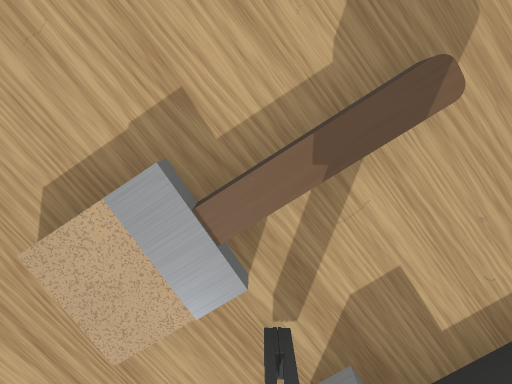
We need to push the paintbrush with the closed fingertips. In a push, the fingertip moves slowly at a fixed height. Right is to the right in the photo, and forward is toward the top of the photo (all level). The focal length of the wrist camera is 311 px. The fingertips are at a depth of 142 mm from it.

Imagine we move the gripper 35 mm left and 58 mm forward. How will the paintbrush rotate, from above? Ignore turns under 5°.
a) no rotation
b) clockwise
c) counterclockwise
a

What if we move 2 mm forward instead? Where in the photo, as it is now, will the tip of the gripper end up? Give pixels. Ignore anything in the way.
[276, 335]

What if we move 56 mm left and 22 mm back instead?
[158, 378]
